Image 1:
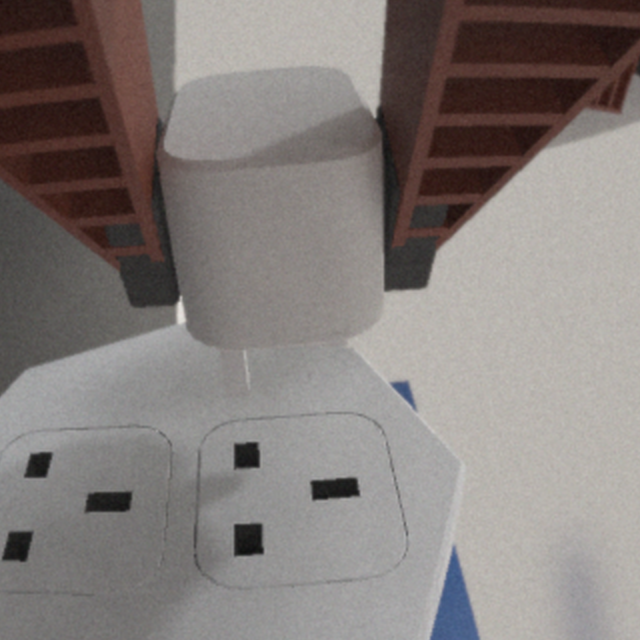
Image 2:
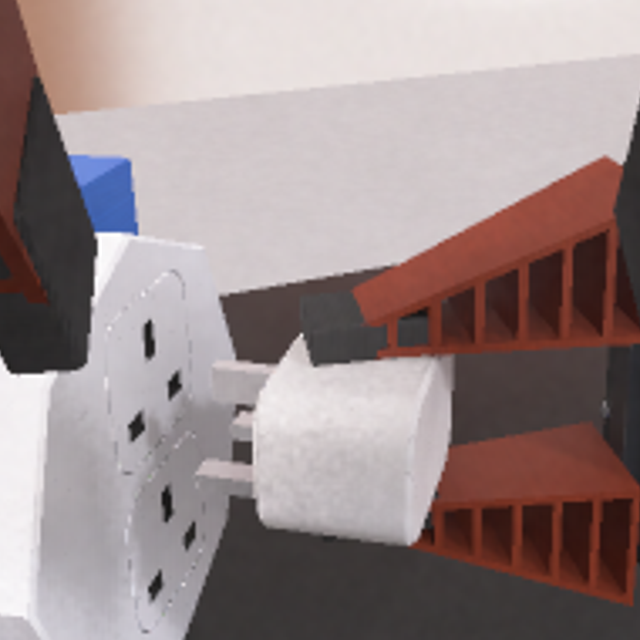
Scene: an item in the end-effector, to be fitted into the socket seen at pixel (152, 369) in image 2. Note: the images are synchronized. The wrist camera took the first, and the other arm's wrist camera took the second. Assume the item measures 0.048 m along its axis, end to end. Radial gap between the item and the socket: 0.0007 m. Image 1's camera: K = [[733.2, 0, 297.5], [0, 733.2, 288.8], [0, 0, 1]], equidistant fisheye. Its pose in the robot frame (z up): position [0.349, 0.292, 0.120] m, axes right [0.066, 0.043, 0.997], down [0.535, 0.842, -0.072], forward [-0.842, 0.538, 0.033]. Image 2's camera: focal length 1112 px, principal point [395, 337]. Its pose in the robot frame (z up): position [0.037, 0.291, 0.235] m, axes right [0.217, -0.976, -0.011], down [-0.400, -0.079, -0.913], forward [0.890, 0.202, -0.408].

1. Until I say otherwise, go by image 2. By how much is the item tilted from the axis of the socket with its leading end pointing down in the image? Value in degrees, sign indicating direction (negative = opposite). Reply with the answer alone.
-1.1
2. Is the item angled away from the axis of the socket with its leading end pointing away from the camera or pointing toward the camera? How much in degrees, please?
Toward, 0.5°
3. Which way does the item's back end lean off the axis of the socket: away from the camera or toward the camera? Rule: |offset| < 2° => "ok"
ok
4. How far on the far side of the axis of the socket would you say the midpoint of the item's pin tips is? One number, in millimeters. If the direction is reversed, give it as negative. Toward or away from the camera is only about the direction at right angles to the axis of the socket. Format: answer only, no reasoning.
-15.4
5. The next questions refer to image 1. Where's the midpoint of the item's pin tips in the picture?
[287, 346]
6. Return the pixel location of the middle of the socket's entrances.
[296, 491]
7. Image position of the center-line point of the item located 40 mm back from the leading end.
[269, 151]
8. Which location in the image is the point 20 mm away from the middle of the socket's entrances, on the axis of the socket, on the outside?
[291, 416]
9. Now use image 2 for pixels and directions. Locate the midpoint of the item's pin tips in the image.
[215, 410]
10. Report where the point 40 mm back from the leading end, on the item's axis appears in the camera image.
[395, 432]
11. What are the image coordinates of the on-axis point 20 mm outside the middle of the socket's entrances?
[232, 376]
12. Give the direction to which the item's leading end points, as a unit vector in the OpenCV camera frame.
[-0.98, -0.10, 0.19]
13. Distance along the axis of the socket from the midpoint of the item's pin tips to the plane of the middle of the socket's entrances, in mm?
22.5 mm
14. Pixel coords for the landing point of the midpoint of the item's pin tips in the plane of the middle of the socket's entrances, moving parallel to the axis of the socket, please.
[119, 401]
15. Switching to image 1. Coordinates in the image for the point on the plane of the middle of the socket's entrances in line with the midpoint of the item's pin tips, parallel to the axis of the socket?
[292, 430]
